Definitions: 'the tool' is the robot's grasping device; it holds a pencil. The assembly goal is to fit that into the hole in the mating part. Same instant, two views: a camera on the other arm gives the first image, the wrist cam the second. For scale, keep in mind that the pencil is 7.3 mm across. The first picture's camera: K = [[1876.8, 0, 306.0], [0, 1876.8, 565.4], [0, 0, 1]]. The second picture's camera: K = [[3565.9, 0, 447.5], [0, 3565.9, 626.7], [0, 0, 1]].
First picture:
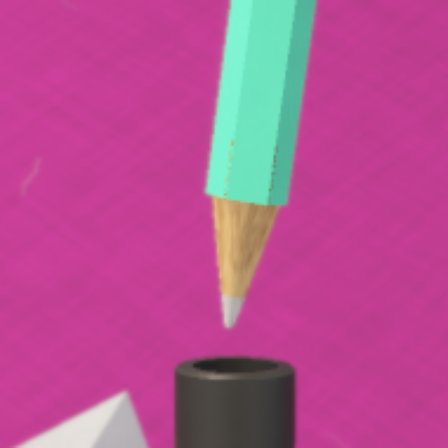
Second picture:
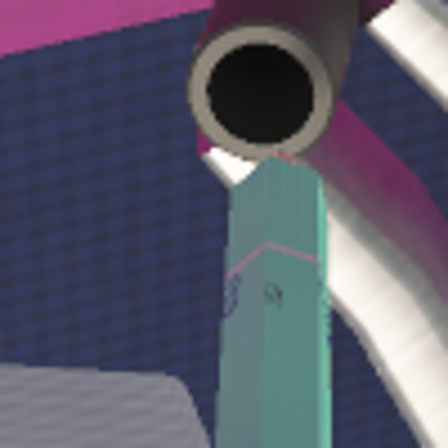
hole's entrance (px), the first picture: (235, 365)
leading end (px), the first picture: (228, 327)
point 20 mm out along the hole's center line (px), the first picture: (235, 146)
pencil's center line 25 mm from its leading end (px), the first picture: (267, 45)
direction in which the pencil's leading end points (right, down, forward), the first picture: [-0.15, 0.95, 0.27]
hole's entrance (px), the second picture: (260, 94)
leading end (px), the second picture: (280, 154)
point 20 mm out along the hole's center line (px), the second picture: (227, 198)
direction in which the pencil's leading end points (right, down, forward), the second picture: [-0.04, -0.42, 0.91]
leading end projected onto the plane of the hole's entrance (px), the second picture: (286, 134)
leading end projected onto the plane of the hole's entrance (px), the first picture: (228, 371)
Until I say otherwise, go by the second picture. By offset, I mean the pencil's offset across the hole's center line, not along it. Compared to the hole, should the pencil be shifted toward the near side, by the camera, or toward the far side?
Toward the near side, 2.4 mm.
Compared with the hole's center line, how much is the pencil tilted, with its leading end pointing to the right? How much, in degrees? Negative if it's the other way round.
-4.5
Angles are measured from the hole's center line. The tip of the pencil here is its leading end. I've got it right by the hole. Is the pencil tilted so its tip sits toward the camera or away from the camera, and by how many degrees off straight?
Tip away from the camera, 6.4°
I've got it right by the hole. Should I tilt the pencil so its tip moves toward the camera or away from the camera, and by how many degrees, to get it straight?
Tip toward the camera, 6.4°
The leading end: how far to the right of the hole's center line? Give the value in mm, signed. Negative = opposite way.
2.7
